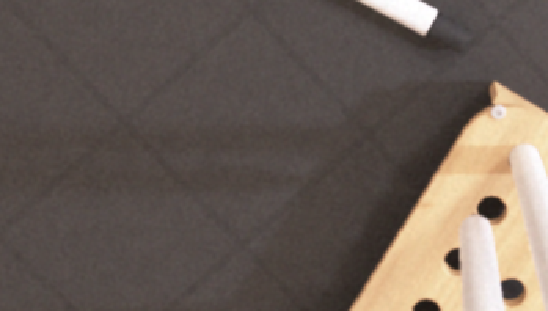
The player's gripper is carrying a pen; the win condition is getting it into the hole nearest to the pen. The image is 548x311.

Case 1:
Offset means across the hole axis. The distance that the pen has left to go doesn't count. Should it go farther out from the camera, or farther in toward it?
Farther out from the camera, 3 mm.
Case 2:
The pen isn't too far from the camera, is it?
No, it isn't.
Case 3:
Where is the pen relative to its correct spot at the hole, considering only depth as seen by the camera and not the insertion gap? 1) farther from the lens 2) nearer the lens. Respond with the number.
2
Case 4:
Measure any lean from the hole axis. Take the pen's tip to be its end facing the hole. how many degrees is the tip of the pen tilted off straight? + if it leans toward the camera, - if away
-4°
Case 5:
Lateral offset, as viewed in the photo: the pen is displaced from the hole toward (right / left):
Left
